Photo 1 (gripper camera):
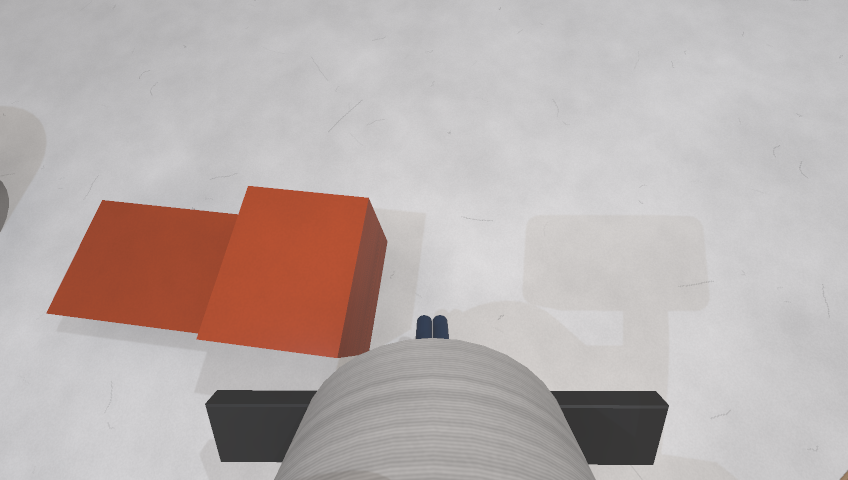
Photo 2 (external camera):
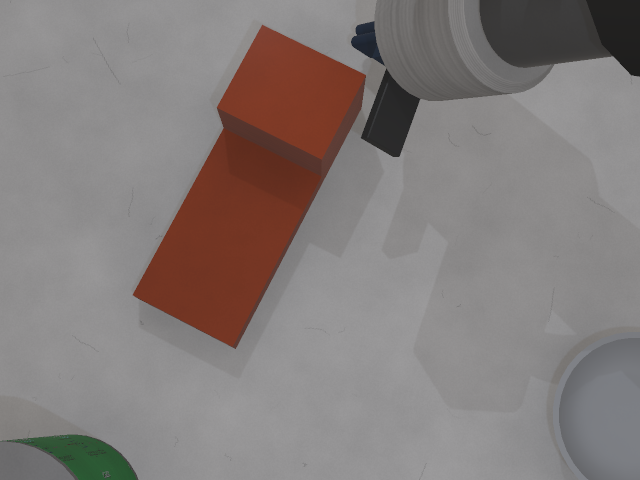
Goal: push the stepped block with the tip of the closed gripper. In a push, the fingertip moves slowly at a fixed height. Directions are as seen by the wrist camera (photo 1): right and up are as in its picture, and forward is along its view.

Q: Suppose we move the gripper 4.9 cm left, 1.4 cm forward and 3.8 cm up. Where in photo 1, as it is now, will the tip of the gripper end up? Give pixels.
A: [329, 244]

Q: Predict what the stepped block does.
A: It slides, and turns counterclockwise by about 10° (seen from above).

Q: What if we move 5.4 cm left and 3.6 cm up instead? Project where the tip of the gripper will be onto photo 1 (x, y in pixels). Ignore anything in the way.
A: [306, 249]
